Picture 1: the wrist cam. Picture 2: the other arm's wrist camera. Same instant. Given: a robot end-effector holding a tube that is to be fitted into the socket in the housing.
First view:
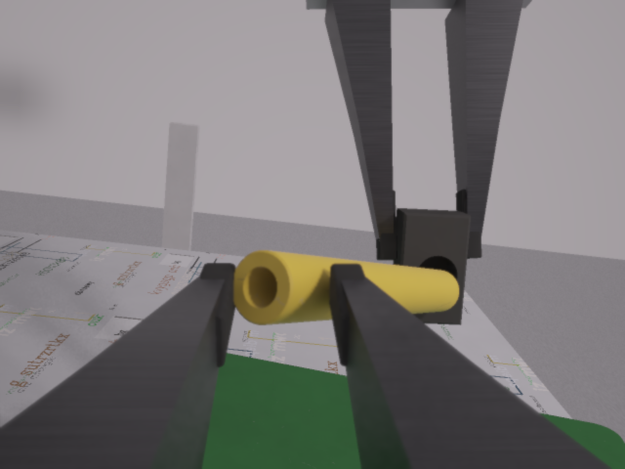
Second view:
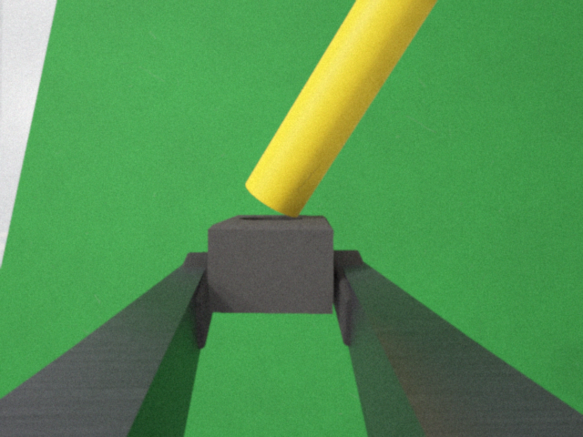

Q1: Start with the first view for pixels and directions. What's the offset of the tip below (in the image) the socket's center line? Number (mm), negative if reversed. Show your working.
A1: Tip at (438, 290), socket at (437, 276)
Gap along the axis ≈ 5.4 mm
Pushed straight in, it lands at (435, 287)
Its miss has a component of 11.9 px down in the image
Scale that way ≈ 2.17 px/mm
Offset = 11.9 / 2.17 = 5.5 mm
Answer: 5.5
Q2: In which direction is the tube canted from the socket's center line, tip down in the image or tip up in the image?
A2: down
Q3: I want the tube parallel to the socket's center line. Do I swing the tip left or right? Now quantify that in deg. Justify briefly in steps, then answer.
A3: Tip at (438, 290)
50 mm back along its center line: (396, 289)
If it were straight, that would be at (471, 324)
The difference has a component of 70.5 px left
At about 2.73 px/mm, that's 70.5 / 2.73 = 25.8 mm
Its back end leans asin(25.8 / 50) = 31° that way, so its tip points right
Answer: 31° left
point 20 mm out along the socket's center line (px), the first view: (448, 286)
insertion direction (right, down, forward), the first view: [-0.02, -0.15, 0.99]
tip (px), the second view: (272, 199)
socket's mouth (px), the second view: (270, 218)
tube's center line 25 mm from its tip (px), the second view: (317, 127)
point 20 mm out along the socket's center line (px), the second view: (271, 148)
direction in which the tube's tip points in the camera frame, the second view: [-0.52, 0.81, 0.25]
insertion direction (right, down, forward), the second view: [0.00, 1.00, 0.06]
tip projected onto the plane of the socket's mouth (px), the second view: (272, 217)
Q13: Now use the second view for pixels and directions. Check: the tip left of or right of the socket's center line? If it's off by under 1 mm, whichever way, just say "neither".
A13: neither
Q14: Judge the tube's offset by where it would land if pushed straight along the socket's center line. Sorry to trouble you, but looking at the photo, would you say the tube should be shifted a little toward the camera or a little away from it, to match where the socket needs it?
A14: toward
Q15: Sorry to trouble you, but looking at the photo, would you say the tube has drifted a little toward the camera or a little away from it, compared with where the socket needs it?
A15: away
